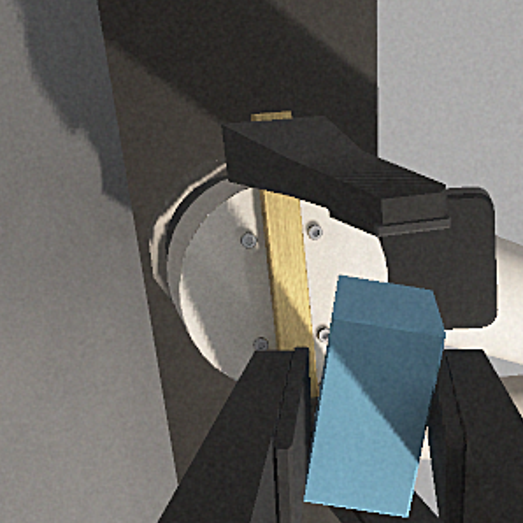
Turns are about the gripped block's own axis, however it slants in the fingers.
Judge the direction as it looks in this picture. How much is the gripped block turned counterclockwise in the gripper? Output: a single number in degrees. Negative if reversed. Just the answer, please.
-10
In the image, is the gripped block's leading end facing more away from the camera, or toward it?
away
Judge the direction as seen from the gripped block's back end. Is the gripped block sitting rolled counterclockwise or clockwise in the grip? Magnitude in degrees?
clockwise, 10 degrees
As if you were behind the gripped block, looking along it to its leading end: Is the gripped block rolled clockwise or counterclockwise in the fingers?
clockwise
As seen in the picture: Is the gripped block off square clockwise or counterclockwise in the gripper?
clockwise
